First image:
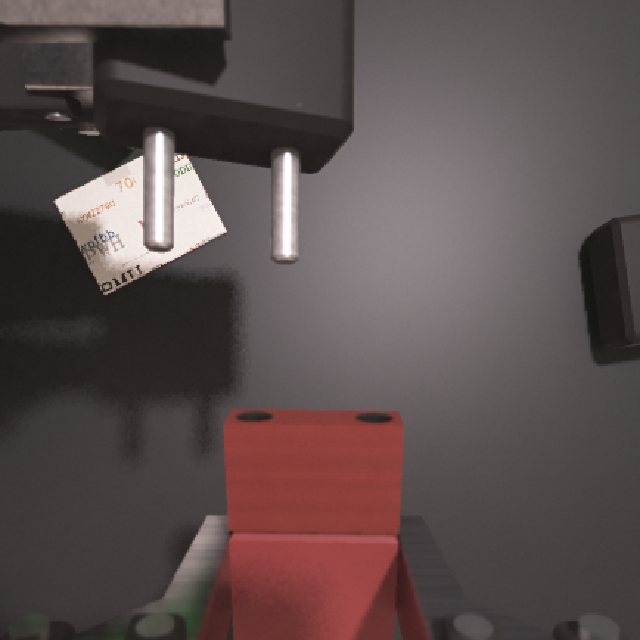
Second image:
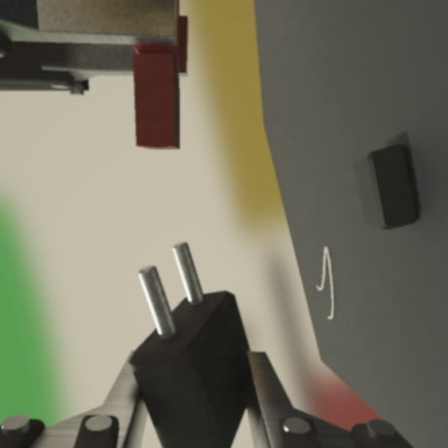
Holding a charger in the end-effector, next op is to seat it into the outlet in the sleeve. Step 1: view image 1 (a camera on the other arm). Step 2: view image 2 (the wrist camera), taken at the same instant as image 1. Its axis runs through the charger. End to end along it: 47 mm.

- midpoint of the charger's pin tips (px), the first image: [223, 255]
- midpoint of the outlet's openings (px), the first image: [314, 417]
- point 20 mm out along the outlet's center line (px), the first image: [314, 287]
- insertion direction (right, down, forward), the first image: [0.00, 0.95, 0.31]
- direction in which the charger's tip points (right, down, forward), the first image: [-0.01, 1.00, 0.01]
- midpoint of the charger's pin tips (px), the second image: [164, 254]
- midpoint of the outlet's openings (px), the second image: [160, 148]
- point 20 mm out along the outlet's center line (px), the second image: [162, 227]
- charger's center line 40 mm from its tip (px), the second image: [210, 394]
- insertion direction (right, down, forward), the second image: [0.01, -0.95, -0.31]
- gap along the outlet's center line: 24 mm
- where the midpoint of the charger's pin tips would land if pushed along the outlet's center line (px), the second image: [162, 146]
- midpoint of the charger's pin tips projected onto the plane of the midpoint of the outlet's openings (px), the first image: [230, 413]
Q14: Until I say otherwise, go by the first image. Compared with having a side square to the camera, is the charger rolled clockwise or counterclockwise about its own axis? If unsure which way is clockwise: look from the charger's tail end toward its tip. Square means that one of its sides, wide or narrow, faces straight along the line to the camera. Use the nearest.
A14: counterclockwise
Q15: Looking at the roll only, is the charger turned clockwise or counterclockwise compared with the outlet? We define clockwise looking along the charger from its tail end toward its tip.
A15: counterclockwise
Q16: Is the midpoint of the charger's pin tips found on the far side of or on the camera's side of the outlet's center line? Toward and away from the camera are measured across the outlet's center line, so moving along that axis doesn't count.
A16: far side
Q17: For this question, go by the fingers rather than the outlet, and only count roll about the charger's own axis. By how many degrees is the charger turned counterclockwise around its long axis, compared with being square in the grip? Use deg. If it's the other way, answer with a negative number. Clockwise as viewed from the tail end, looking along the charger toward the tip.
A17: 20.6
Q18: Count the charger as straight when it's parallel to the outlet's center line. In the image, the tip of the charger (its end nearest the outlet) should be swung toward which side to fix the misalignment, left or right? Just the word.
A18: right
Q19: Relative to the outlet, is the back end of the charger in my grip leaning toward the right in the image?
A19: Yes
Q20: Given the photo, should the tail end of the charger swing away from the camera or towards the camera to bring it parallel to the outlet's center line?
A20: towards
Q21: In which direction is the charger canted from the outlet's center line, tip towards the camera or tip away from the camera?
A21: towards
